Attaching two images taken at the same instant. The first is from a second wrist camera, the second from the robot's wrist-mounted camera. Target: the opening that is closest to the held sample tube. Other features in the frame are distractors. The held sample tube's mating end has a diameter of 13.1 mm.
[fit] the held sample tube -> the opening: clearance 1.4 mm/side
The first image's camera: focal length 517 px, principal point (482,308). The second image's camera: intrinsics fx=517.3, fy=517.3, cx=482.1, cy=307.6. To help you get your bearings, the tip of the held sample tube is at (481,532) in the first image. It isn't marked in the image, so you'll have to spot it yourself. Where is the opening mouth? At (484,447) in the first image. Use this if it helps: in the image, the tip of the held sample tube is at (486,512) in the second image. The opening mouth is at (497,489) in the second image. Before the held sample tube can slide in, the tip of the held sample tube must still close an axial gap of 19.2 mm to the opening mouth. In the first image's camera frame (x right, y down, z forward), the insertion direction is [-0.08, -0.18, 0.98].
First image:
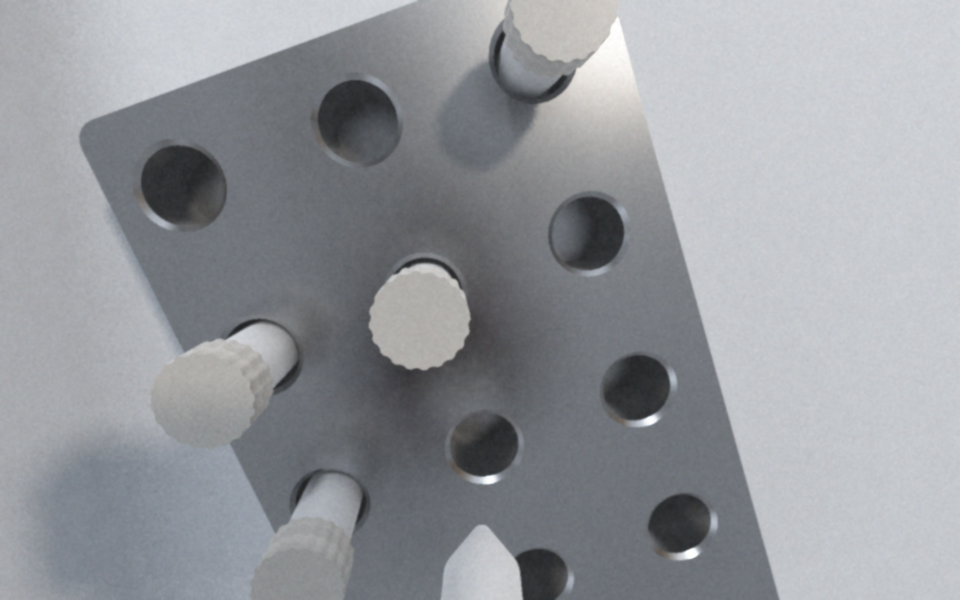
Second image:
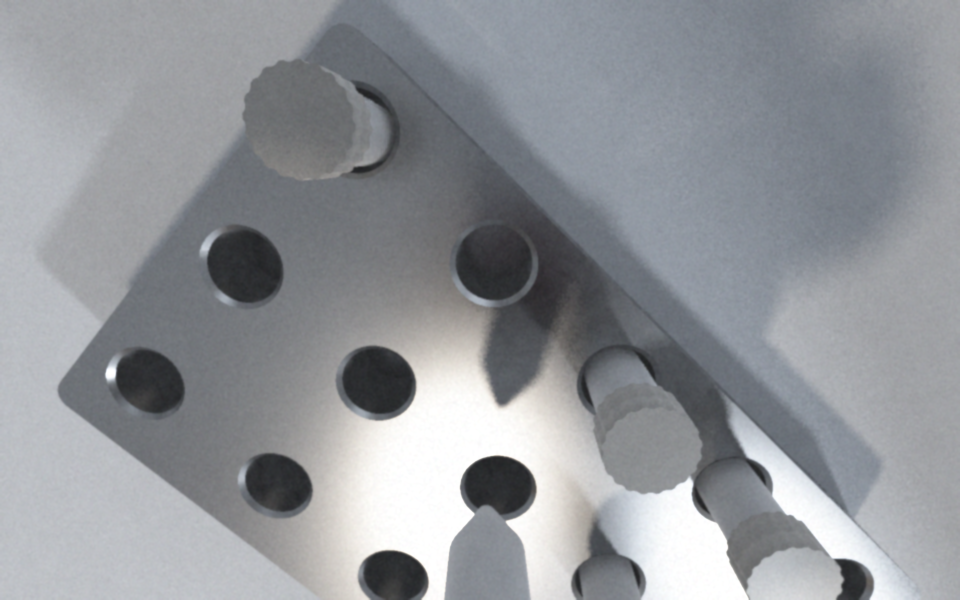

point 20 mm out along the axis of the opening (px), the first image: (493,494)
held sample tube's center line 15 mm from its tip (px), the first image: (481,590)
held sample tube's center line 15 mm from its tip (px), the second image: (486,568)
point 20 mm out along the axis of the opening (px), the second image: (495,552)
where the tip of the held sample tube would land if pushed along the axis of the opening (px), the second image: (490,457)
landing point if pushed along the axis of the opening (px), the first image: (475,481)

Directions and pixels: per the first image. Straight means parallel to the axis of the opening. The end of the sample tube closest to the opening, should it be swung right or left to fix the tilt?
It should be swung left.

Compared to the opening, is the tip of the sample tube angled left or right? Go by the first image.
Right.

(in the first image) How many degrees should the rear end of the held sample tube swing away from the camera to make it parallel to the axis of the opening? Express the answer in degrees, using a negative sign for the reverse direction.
-1

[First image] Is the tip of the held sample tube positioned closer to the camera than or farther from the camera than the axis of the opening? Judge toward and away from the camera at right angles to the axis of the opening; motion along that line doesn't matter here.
farther
